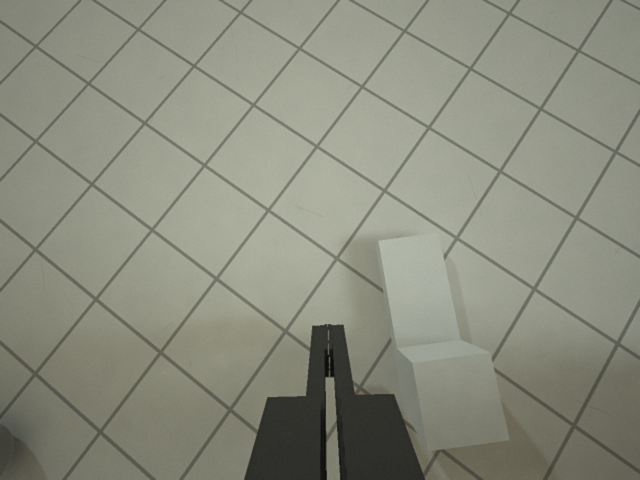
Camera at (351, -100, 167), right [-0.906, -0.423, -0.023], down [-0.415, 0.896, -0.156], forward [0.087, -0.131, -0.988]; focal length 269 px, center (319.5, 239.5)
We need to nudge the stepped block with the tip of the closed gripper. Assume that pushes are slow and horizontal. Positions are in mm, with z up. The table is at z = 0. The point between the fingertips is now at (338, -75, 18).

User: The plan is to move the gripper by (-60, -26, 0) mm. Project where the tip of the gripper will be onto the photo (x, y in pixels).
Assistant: (453, 339)

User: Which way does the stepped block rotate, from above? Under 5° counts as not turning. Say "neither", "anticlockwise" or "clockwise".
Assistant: neither

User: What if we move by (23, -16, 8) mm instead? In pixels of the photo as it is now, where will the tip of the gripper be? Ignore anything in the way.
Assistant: (300, 289)

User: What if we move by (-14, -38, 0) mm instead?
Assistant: (381, 281)

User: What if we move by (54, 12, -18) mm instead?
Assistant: (238, 308)
